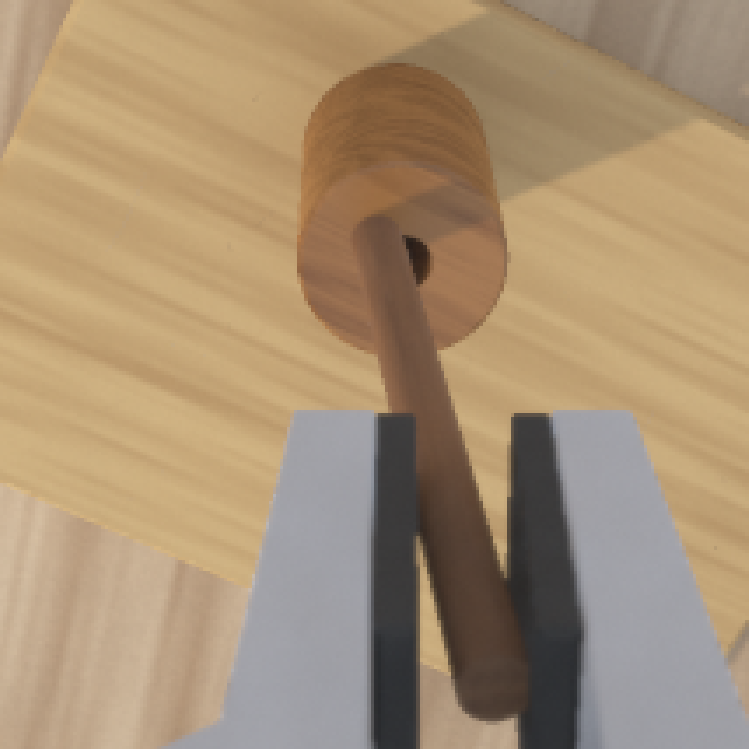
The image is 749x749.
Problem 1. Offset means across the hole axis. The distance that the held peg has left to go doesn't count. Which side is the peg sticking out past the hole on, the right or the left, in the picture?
left
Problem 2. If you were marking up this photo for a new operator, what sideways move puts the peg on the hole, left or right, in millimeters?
Right, 2.1 mm
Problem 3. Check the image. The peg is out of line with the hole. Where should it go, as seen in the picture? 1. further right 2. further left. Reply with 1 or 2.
1
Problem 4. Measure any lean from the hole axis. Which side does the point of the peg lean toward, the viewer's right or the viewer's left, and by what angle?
The viewer's left, 5°
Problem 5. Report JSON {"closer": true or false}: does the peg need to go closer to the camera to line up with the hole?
{"closer": false}
